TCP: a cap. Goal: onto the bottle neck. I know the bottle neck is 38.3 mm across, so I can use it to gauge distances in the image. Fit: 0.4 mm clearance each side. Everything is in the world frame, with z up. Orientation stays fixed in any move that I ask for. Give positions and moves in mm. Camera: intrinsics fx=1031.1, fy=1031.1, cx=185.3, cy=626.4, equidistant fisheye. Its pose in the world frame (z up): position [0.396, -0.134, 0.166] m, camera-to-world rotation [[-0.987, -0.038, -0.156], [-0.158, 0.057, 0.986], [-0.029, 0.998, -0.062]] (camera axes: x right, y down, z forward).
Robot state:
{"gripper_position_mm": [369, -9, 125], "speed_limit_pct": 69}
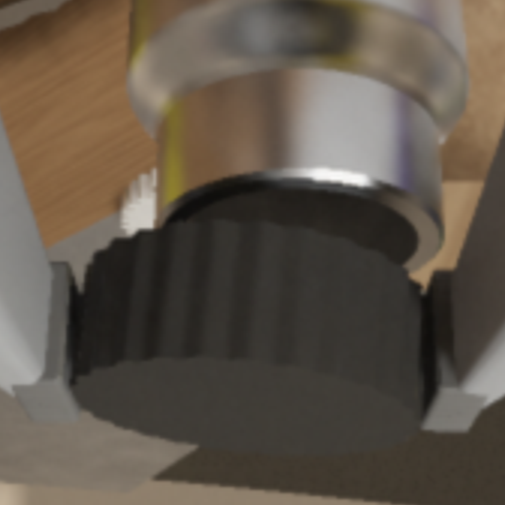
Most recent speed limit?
69%
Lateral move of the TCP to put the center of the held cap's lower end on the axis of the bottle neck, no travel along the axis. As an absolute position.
[363, -8, 125]
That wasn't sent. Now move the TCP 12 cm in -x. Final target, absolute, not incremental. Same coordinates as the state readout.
[249, -9, 125]
